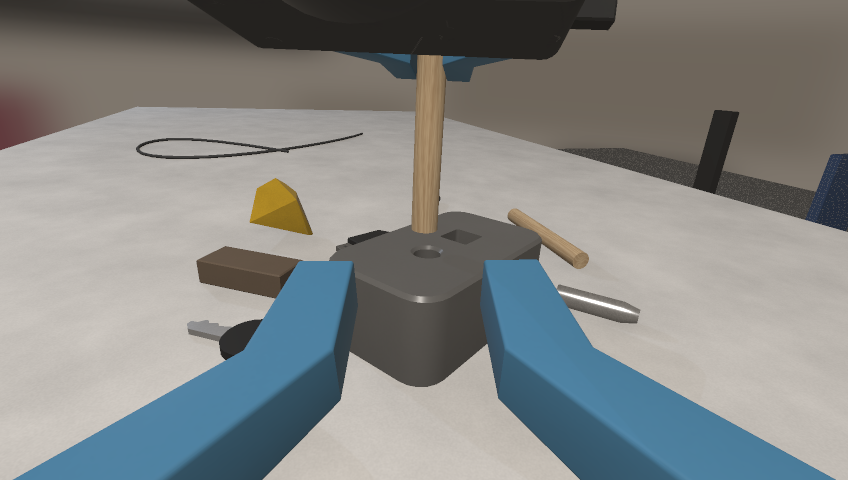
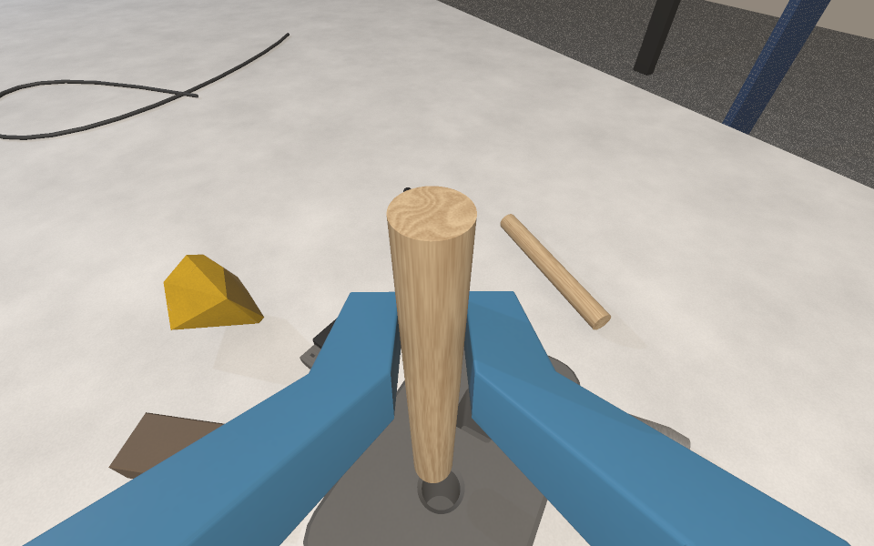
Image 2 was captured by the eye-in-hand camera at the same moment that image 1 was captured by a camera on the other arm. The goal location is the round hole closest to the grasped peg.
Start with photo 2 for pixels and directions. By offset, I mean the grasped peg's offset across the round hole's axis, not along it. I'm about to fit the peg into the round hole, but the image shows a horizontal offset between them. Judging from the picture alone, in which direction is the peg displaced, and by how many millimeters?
Left, 2 mm.
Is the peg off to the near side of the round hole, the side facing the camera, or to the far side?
far
